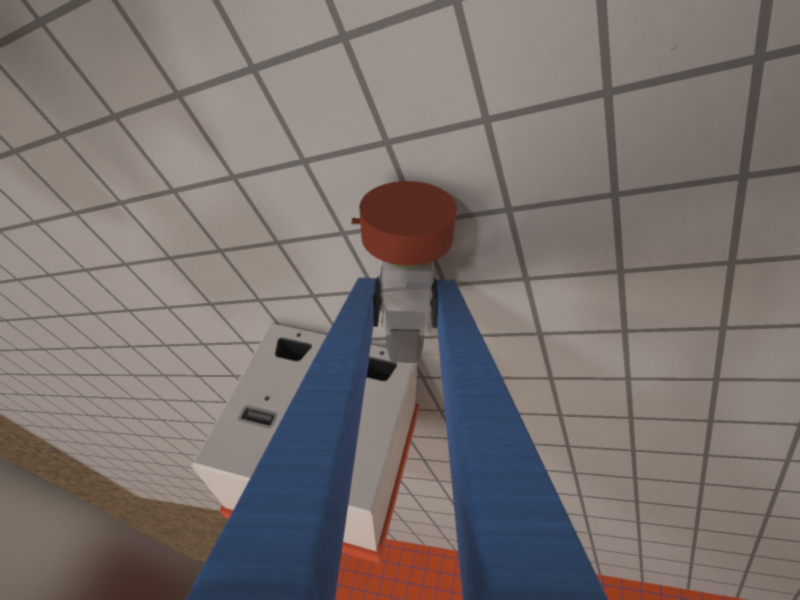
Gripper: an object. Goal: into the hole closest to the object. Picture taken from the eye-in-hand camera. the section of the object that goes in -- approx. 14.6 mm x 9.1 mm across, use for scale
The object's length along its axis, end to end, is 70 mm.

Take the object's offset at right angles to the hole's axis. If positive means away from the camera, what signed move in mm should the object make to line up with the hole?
+4 mm
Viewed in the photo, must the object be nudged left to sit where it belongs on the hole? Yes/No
Yes
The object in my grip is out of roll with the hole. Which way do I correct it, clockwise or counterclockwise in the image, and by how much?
Clockwise, by 13°.
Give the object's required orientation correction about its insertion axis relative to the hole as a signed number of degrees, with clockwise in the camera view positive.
13°
